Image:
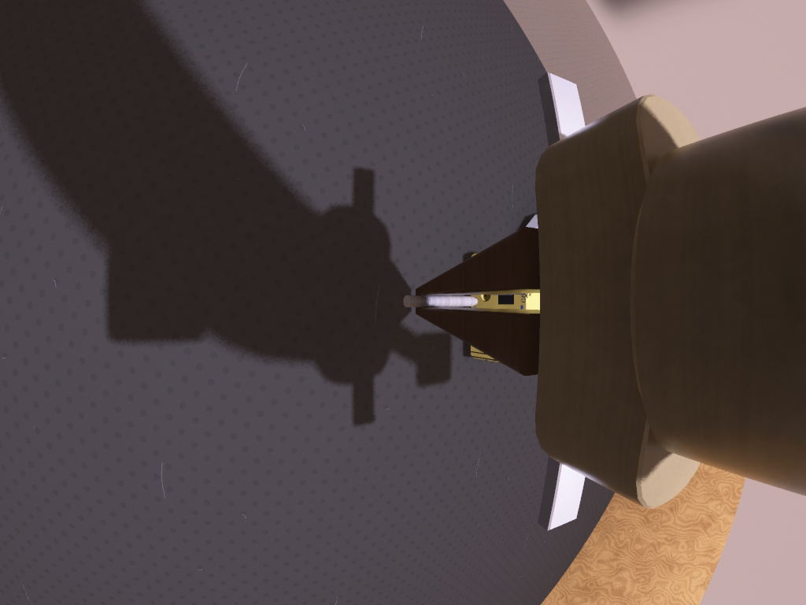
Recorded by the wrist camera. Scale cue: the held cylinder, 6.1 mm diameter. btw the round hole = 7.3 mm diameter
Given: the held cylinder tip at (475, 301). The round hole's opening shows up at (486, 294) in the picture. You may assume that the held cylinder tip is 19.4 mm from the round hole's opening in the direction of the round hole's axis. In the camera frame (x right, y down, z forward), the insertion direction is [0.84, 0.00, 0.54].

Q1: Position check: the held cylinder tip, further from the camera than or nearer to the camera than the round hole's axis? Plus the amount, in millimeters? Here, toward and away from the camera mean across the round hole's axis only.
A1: nearer, 10 mm

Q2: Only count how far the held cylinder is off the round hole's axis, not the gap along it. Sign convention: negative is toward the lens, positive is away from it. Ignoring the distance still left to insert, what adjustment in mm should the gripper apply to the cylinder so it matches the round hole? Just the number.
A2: 10

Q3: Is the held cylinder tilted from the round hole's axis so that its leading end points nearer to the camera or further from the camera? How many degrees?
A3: 0°

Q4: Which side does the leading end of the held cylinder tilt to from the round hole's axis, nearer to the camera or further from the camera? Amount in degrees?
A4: 0°

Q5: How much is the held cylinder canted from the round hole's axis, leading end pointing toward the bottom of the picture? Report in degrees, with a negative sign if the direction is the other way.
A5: 0

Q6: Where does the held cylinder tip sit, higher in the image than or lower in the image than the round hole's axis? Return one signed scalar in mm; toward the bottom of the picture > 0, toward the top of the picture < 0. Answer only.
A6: 4

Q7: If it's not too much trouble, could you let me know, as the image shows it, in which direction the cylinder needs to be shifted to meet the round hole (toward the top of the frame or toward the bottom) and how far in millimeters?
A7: Toward the top of the frame, 4 mm

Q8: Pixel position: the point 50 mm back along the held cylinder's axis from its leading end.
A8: (407, 301)

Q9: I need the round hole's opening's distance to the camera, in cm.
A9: 23.4 cm

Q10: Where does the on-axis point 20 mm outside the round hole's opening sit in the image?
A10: (464, 294)

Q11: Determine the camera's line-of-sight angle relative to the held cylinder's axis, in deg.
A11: 45°

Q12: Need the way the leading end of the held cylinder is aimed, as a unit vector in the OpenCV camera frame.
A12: [0.85, 0.00, 0.53]

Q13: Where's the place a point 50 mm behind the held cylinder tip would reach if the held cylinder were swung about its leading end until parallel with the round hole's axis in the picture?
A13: (407, 301)

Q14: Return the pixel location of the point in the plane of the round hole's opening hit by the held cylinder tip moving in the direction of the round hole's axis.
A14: (497, 301)
